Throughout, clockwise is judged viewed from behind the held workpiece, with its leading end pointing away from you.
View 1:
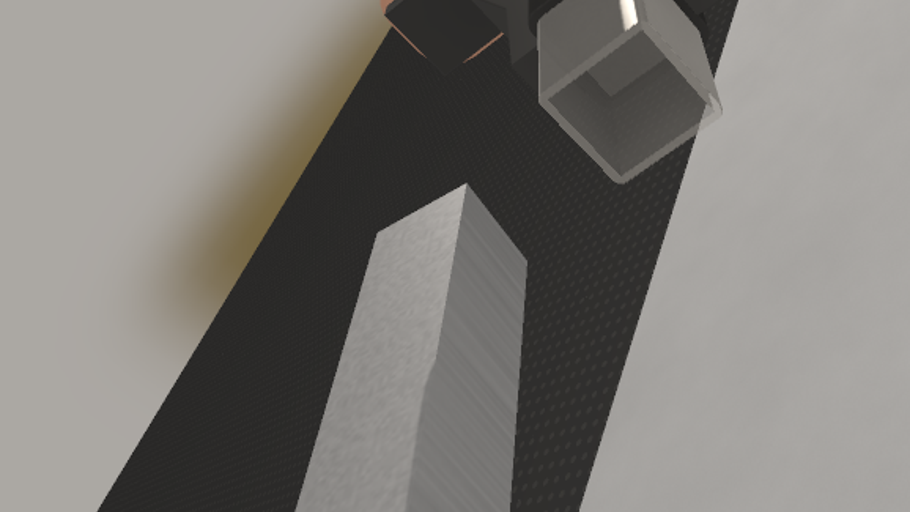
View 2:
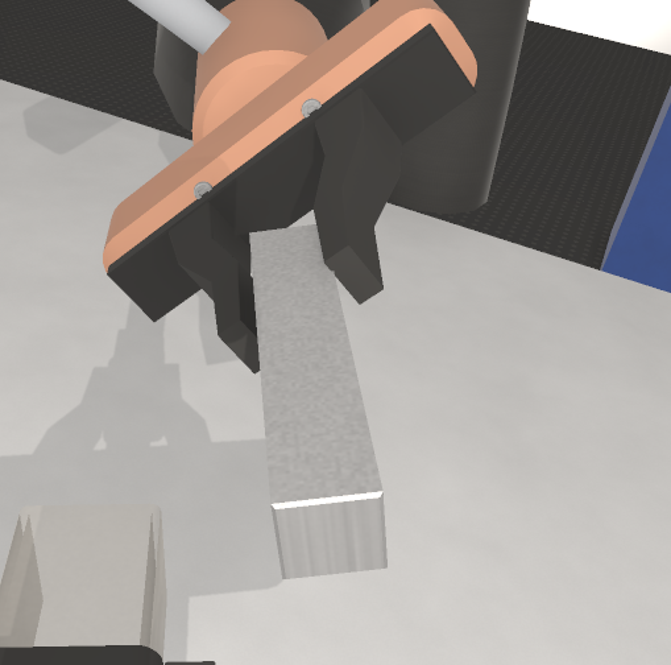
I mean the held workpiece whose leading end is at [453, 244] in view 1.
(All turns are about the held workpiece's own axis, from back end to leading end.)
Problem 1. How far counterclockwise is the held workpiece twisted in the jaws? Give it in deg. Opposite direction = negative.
30.8

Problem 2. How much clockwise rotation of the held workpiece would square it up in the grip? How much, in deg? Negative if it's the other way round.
30.8
